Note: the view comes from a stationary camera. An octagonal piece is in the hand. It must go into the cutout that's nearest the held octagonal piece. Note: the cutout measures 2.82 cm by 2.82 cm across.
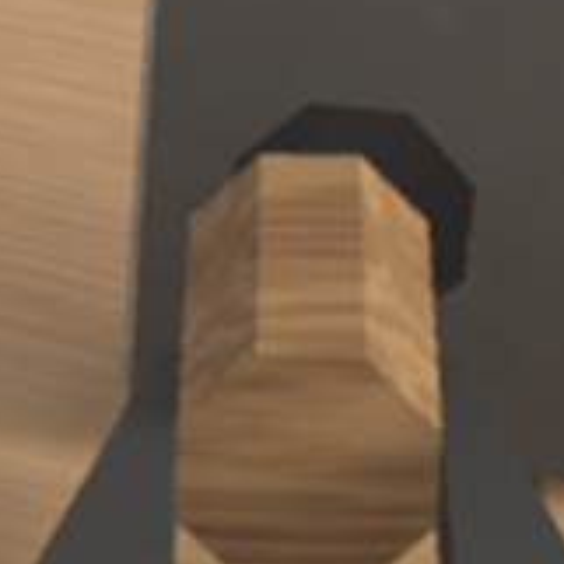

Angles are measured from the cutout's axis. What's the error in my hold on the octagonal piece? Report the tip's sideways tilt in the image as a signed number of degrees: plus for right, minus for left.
-4°
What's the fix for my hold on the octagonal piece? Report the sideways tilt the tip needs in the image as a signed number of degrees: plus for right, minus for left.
4°
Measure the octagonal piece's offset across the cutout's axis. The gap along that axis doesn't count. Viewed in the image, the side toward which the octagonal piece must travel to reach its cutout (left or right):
Right
